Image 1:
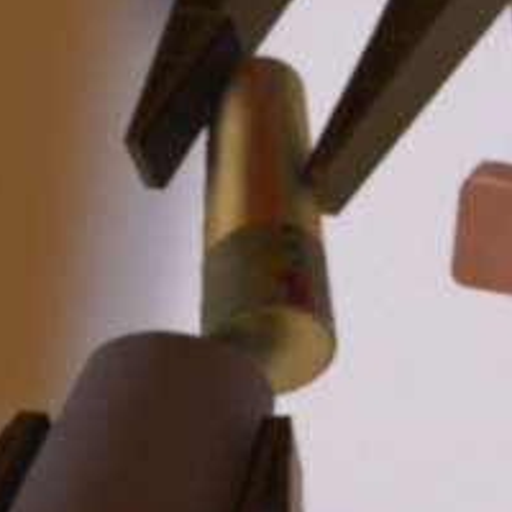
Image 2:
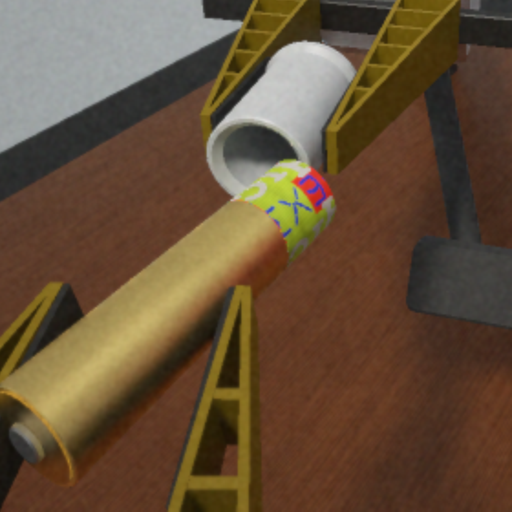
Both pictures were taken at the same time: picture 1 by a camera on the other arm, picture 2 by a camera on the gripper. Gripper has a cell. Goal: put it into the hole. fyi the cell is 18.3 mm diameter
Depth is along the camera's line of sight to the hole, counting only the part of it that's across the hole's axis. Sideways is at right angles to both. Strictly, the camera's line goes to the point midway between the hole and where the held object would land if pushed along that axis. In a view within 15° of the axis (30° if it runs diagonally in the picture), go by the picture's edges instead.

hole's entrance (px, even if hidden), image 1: [181, 391]
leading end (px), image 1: [270, 355]
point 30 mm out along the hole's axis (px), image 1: [241, 235]
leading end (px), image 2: [302, 194]
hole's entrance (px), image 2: [257, 165]
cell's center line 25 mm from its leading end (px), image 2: [225, 263]
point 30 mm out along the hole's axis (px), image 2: [192, 256]
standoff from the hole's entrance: 2.9 mm
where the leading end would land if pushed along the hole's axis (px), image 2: [307, 186]
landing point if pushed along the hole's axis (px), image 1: [264, 373]
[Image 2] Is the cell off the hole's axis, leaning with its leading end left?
no
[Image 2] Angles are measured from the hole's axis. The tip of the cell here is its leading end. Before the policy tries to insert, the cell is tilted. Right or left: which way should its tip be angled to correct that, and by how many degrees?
Left, 14 degrees
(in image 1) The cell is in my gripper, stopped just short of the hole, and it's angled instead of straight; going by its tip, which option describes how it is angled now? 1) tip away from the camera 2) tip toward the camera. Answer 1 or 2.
2
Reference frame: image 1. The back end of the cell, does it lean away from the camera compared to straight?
Yes
